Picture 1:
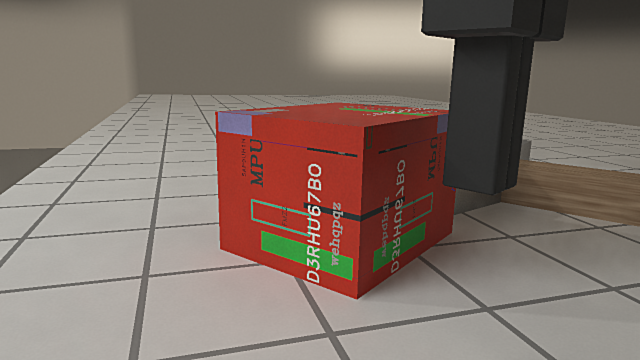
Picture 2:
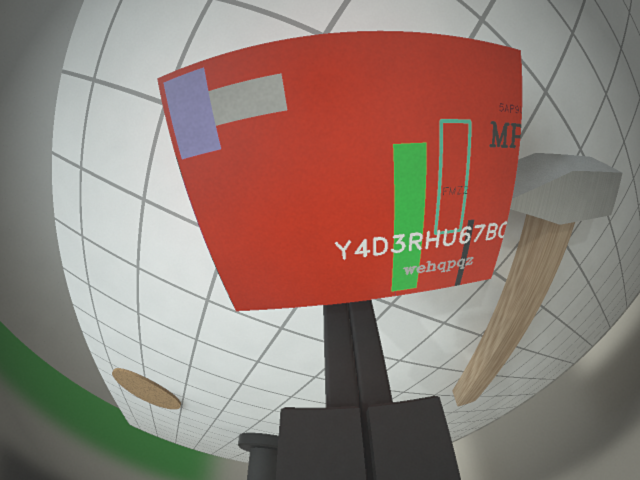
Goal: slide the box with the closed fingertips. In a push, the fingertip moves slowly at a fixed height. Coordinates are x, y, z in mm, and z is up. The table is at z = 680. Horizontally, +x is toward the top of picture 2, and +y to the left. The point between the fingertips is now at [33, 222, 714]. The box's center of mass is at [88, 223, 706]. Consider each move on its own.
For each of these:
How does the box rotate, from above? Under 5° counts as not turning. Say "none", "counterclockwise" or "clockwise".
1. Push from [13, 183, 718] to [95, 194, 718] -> counterclockwise
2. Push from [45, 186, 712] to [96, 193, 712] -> counterclockwise
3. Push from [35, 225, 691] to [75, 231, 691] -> clockwise
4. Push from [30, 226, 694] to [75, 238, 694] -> clockwise
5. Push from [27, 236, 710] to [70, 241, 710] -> clockwise
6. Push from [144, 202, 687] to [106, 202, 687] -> clockwise
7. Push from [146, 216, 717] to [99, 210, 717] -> clockwise
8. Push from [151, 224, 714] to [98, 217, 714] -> clockwise
